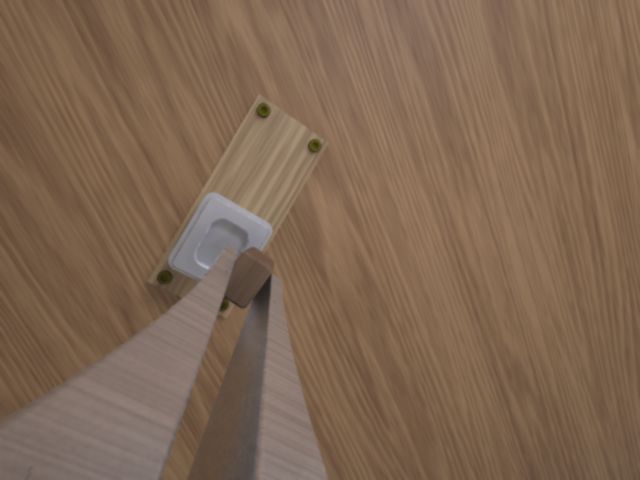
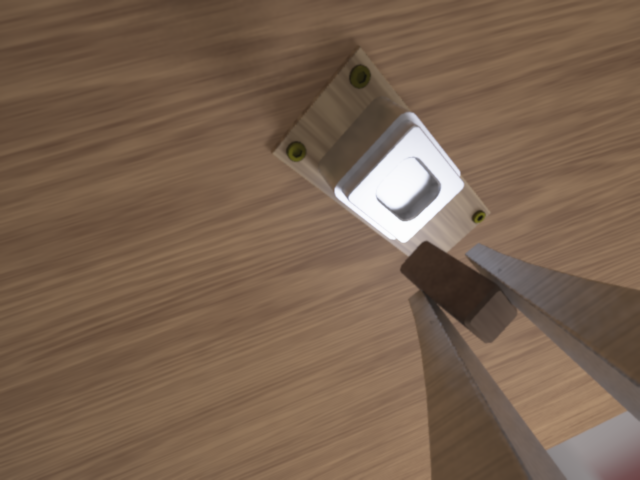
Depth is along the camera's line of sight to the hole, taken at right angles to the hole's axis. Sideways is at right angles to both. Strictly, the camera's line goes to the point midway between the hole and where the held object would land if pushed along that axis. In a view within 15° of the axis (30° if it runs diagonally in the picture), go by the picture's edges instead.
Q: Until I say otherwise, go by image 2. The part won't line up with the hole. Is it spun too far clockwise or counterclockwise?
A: It's spun 5.1° too far clockwise.
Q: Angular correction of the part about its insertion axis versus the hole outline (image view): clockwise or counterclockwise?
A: counterclockwise
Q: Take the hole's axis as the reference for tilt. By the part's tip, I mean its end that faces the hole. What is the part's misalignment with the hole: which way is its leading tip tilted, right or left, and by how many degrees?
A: Left, 11.3 degrees
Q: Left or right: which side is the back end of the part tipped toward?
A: Right
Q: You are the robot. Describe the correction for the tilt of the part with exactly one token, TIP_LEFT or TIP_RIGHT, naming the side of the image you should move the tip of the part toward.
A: TIP_RIGHT
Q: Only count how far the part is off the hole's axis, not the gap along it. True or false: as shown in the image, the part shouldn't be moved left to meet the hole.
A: True
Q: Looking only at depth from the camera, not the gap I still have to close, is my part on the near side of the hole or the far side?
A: It's on the far side.
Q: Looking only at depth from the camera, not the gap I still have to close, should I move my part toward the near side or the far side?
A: Toward the near side.
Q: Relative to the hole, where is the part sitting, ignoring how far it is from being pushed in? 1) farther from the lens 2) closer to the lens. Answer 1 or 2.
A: 1
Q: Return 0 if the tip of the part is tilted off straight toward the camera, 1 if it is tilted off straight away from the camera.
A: 1
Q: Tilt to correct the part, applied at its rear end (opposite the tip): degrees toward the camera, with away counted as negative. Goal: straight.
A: -2.2°
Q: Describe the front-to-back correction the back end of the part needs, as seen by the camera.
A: Leaning away from the camera
